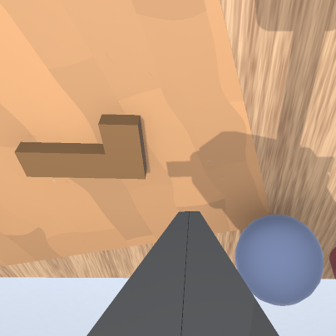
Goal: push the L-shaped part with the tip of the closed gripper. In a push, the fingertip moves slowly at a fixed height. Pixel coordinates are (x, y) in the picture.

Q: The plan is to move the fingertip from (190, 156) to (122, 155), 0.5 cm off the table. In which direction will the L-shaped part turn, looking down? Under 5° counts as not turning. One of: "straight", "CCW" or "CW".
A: straight
